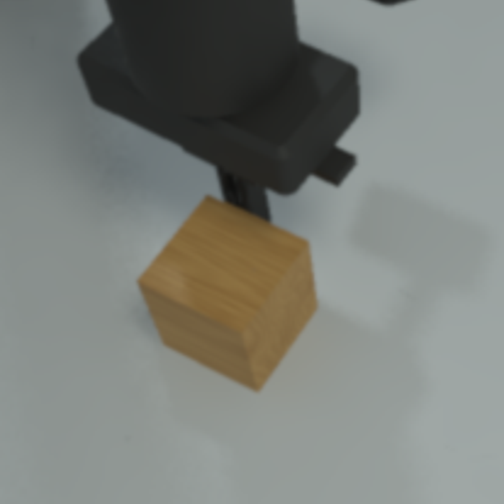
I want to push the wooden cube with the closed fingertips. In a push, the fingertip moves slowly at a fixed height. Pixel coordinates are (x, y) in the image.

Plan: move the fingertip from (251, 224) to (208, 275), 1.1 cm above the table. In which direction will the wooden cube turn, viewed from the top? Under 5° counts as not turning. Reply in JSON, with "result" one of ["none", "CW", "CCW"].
{"result": "CCW"}
